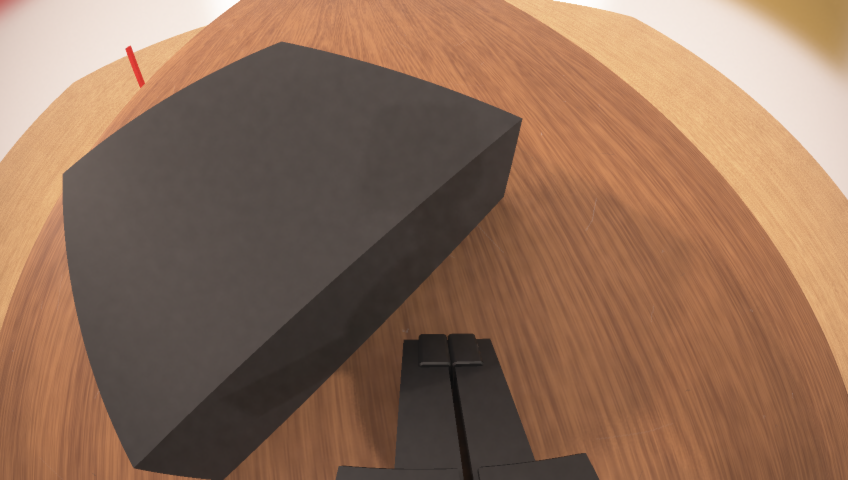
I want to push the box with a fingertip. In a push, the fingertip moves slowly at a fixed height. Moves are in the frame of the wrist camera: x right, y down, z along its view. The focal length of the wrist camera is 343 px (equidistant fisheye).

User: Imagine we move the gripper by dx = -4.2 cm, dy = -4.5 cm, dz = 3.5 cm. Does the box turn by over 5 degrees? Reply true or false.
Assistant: true

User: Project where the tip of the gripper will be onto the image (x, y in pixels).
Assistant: (346, 226)

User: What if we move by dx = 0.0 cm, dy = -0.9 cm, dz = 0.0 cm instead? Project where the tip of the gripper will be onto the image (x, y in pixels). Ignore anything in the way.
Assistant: (446, 327)

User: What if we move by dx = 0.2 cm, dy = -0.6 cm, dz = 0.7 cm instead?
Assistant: (451, 330)

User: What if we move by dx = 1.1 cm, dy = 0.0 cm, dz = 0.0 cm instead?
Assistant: (477, 352)
